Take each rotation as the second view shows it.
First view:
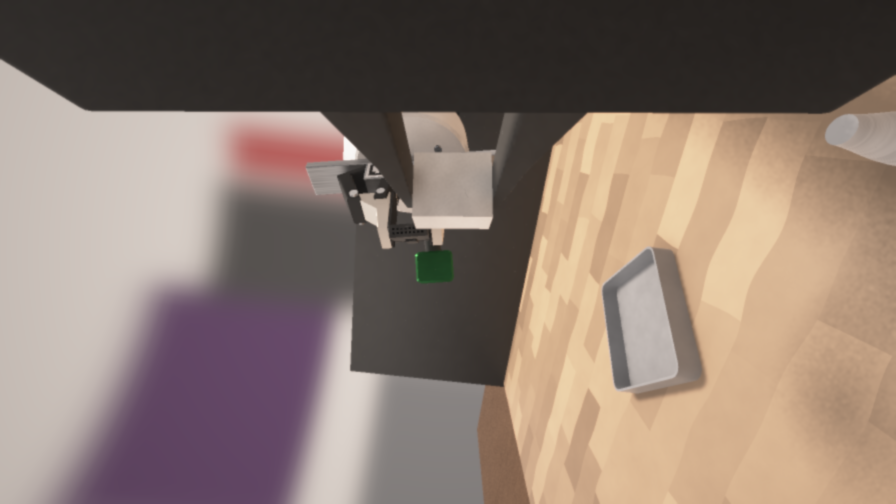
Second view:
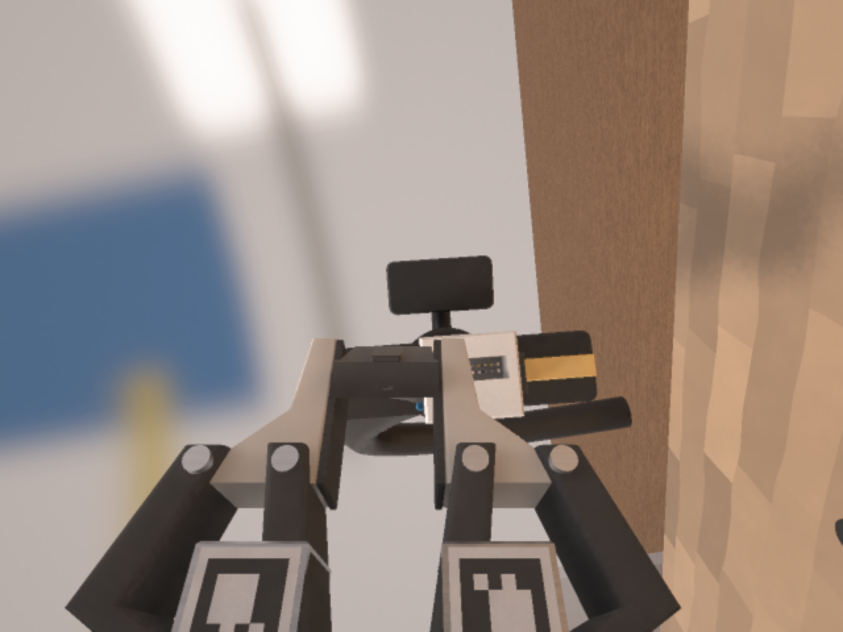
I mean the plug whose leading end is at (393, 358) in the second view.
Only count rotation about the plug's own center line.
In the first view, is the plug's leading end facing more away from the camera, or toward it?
toward
